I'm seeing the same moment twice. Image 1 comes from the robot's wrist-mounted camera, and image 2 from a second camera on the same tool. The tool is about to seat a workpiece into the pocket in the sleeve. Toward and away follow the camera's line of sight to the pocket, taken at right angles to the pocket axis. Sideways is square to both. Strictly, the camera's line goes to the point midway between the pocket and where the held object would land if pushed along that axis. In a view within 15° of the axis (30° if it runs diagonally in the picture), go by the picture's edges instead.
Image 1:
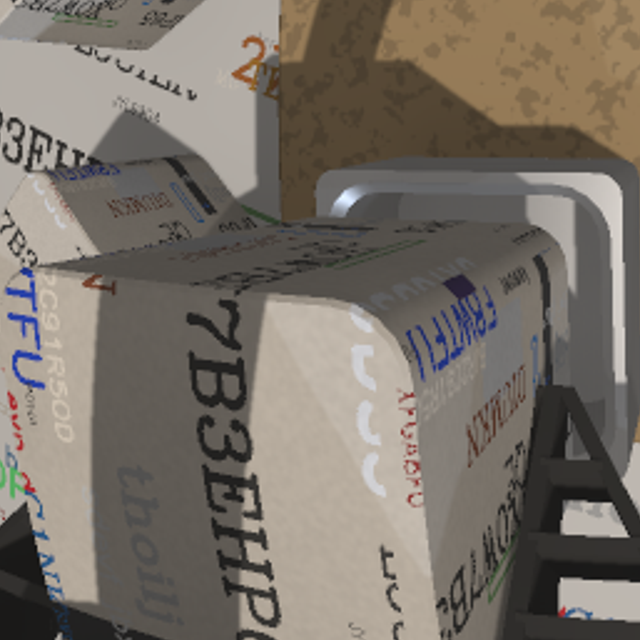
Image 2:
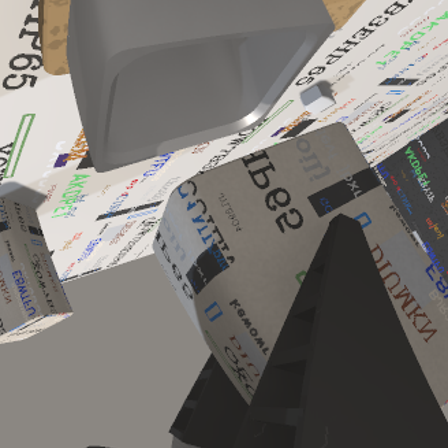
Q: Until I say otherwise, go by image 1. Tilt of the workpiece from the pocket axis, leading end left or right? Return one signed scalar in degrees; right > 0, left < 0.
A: 2
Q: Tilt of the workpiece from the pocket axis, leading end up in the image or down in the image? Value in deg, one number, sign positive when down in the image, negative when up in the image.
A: 3
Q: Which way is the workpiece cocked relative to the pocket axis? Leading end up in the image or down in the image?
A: Down
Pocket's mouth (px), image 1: (466, 331)
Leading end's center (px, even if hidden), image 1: (424, 369)
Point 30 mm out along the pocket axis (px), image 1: (404, 391)
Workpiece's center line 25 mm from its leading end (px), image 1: (349, 425)
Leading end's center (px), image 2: (241, 187)
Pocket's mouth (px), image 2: (203, 101)
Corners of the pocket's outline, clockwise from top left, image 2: (125, 62), (320, 33), (251, 124), (108, 165)
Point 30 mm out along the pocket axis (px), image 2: (257, 223)
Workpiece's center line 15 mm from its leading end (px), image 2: (275, 249)
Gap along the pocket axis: 21.5 mm
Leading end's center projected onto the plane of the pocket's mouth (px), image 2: (204, 101)
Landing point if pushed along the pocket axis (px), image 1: (466, 329)
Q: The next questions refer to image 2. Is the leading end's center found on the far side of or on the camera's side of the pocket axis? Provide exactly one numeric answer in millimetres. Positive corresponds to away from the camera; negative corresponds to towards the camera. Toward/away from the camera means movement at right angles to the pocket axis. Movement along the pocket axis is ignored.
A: 0.1
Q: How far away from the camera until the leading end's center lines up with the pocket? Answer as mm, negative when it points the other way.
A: -0.1
